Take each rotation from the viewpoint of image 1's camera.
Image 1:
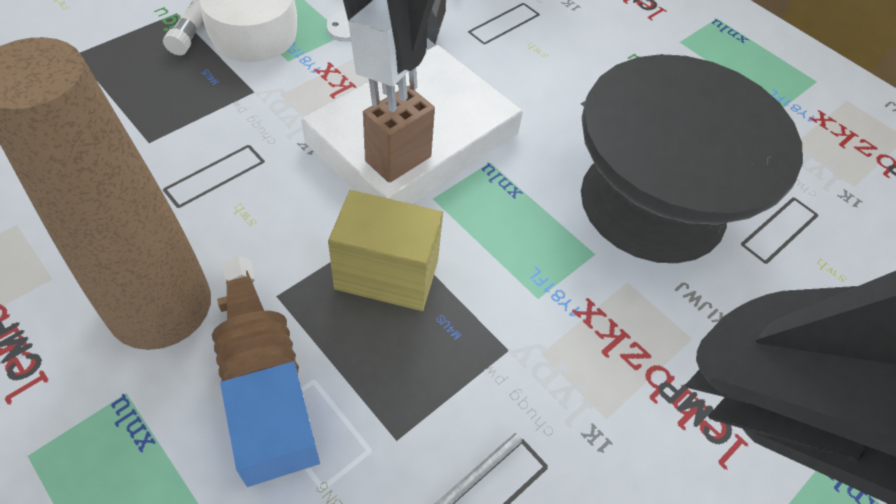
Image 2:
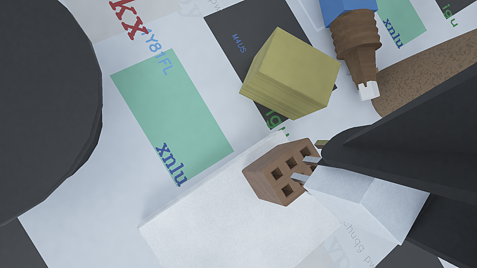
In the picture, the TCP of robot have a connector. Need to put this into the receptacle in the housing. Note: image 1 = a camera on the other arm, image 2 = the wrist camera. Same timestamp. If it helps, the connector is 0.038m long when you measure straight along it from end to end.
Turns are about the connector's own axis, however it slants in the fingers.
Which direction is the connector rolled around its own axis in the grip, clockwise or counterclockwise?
counterclockwise
